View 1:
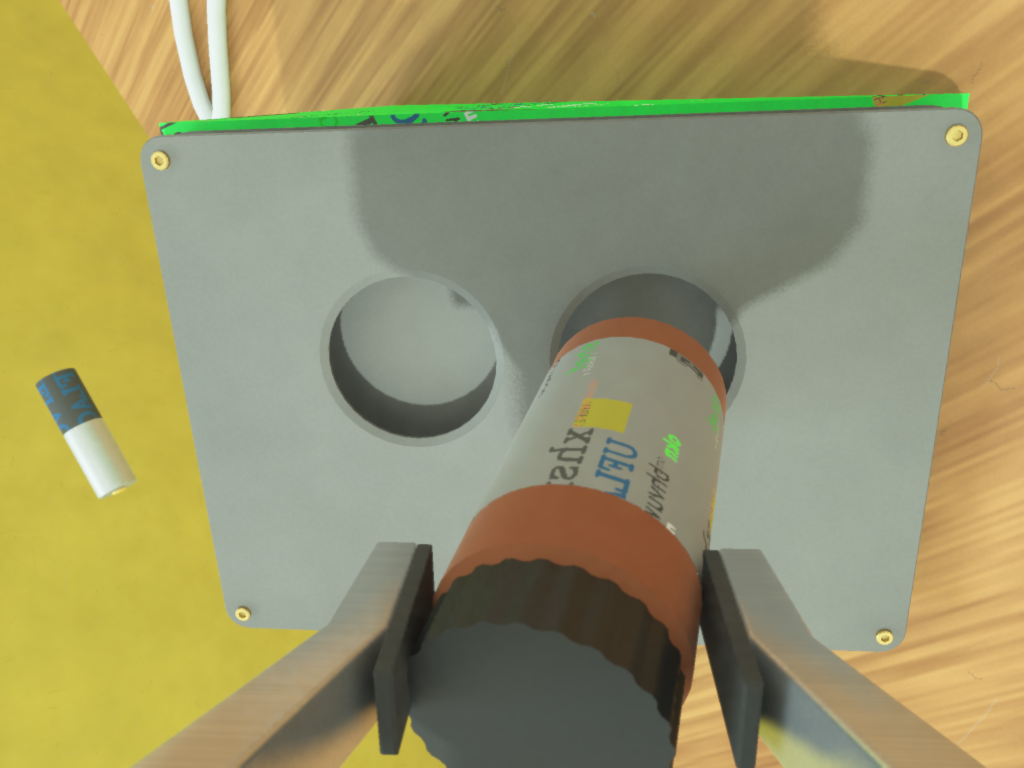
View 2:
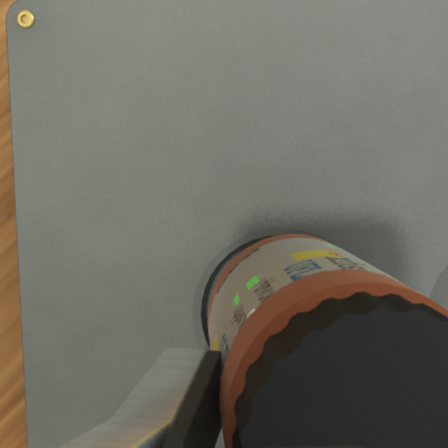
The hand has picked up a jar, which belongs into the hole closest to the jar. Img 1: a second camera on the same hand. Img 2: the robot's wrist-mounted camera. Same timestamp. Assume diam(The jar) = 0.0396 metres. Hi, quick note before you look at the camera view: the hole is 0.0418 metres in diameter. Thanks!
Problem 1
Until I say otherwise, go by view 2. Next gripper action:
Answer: Swing the jar's tail end 9° to the left and 10° away from the viewer, pivoting on its leading end. Move the jar 2 mm to the left and 4 mm away from the viewer. Then guide it straight in.
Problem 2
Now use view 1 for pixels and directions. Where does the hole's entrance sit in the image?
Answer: [646, 361]
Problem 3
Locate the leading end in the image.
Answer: [636, 393]
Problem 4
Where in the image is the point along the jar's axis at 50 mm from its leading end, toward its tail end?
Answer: [592, 534]
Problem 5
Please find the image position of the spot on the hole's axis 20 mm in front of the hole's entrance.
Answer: [650, 392]
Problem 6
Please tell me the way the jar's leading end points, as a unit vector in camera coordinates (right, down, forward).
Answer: [0.28, -0.48, 0.83]
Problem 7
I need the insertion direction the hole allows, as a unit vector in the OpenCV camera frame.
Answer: [0.11, -0.35, 0.93]
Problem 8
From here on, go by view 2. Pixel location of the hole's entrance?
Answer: [282, 317]
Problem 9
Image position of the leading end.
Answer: [291, 317]
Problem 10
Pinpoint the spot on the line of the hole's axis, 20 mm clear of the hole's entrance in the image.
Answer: [278, 347]
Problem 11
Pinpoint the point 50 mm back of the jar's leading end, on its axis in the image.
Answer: [329, 373]
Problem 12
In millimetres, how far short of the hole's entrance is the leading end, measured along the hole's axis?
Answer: 11 mm
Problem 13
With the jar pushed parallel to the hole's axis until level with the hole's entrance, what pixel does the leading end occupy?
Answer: [293, 302]
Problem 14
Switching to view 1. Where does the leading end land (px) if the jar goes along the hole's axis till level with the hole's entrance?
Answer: [634, 377]
